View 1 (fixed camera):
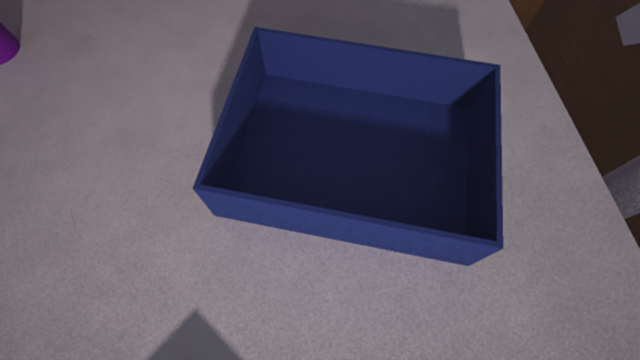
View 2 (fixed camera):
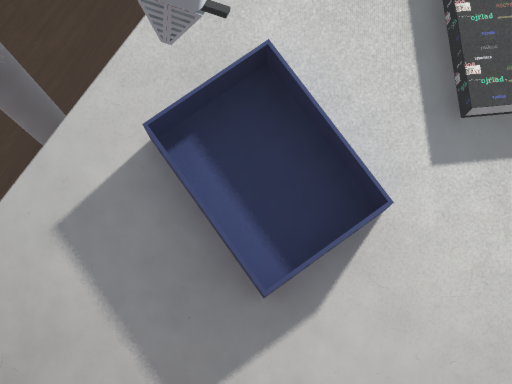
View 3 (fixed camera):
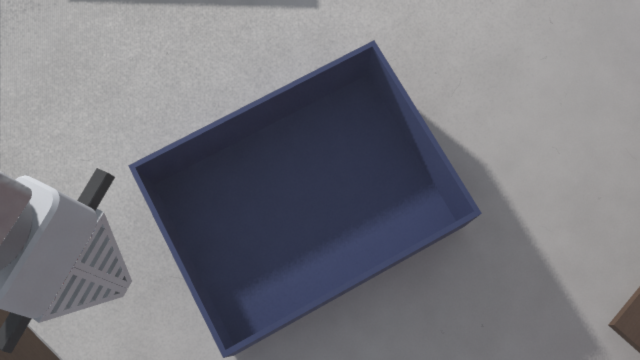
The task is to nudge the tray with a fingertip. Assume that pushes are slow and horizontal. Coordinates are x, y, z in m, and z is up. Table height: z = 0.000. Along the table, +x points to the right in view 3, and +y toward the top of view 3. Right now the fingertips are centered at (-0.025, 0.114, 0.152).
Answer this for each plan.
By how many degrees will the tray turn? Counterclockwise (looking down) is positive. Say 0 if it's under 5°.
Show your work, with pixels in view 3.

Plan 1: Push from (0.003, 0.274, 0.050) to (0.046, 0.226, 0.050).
Center of mass: (304, 200)
Path: (211, 88) to (265, 147)
Looking along the push, its line passes 0.001 m left of the center of mass.
That leaves almost no lever to turn it.
Answer: 0
